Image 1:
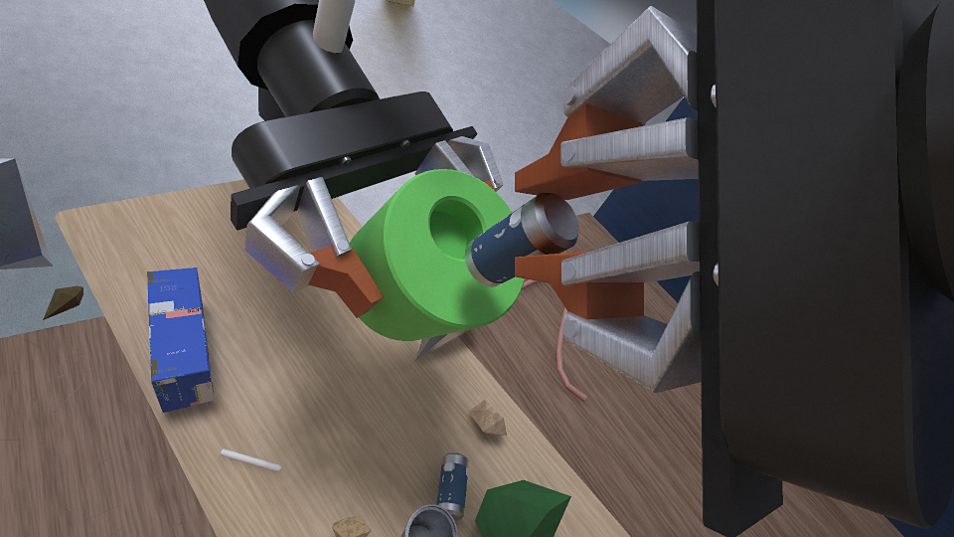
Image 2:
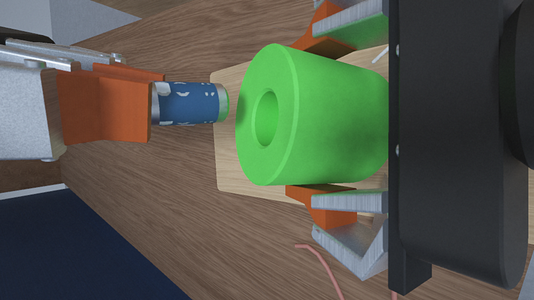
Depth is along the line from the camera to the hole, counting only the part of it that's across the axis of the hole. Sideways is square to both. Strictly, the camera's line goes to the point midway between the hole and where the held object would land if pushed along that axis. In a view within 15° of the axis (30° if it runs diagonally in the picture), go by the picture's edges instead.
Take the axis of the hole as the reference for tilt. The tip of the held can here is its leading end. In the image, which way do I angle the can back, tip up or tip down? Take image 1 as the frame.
Tip up
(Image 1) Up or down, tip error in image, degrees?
Down 5°
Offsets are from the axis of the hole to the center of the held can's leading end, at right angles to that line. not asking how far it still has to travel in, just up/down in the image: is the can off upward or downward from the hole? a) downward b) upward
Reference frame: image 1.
a
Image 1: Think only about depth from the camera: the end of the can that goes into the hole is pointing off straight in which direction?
Toward the camera
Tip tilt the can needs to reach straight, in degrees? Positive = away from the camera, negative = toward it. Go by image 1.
+9°
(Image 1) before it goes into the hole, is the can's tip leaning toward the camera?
yes
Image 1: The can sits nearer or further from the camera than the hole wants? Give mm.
Nearer, 9.3 mm.
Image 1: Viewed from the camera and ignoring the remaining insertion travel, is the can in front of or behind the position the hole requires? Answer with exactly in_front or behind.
in_front
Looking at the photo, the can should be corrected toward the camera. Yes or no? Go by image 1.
No
